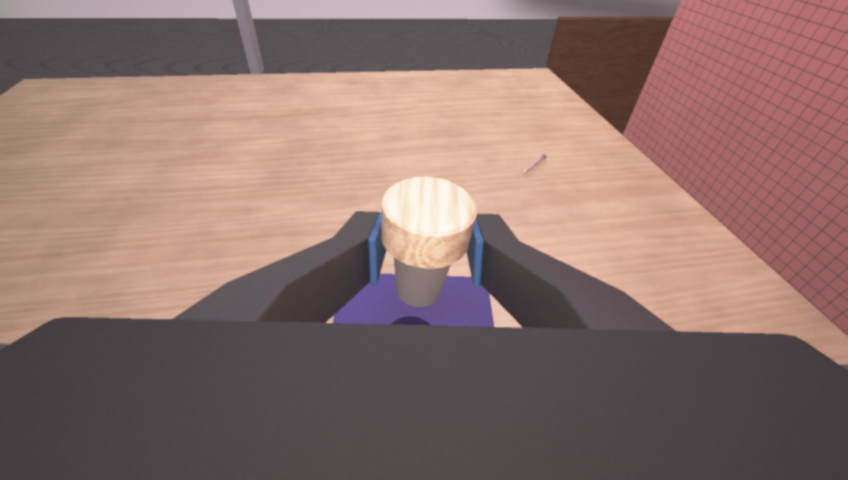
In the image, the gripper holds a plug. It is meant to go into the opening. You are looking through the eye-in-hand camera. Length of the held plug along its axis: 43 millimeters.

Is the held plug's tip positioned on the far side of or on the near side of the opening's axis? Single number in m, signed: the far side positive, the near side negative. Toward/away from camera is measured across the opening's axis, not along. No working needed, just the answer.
0.003
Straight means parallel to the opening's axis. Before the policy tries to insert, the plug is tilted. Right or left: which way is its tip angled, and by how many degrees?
Left, 3 degrees
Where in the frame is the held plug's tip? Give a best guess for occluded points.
(418, 289)
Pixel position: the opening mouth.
(410, 337)
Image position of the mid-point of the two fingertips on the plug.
(426, 232)
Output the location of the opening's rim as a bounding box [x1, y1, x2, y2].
[385, 316, 435, 360]
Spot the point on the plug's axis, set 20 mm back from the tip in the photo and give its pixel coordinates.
(423, 252)
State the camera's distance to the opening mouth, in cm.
17.5 cm
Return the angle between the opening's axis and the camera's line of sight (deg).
33
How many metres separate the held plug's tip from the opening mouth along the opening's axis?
0.030 m
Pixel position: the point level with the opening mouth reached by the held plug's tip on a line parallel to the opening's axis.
(416, 331)
